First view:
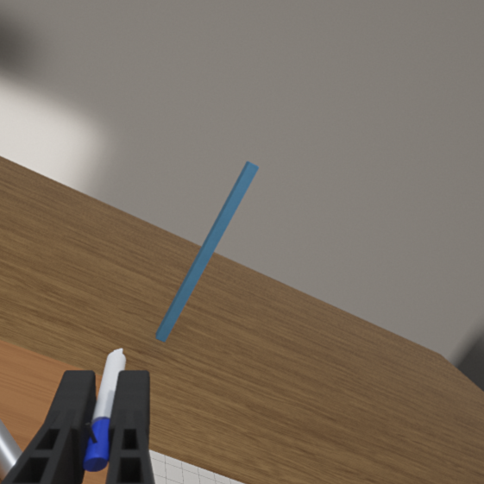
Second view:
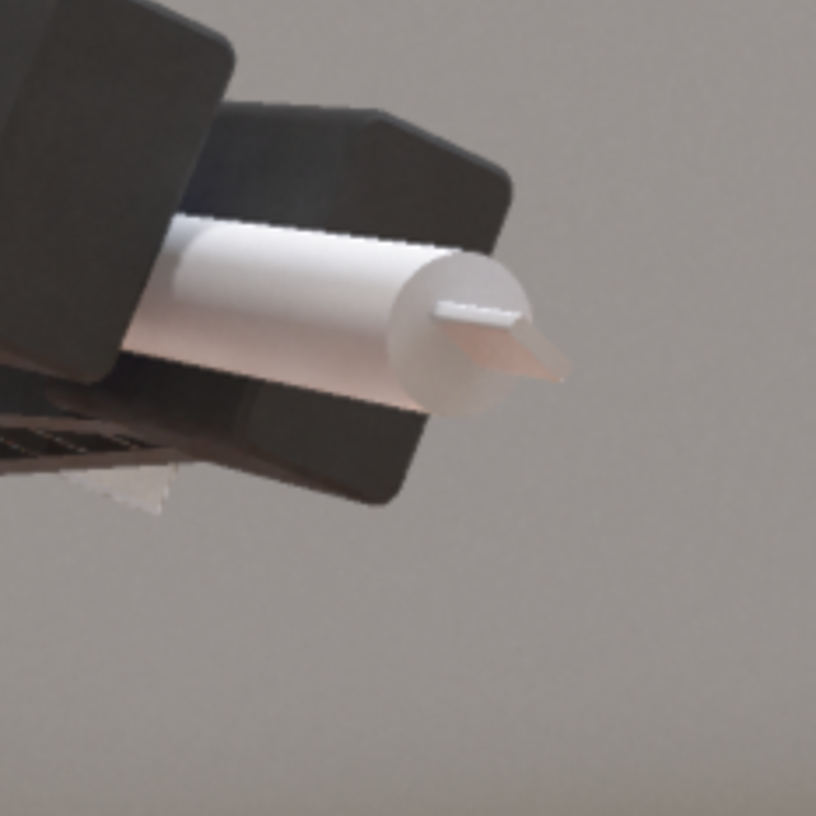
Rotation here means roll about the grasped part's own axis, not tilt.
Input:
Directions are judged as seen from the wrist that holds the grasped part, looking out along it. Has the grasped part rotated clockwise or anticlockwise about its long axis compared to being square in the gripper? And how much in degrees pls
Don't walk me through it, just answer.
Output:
Anticlockwise, 18°
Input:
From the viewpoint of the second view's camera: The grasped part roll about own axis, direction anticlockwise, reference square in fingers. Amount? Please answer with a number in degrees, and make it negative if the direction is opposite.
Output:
-18
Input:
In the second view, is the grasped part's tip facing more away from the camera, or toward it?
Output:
Toward
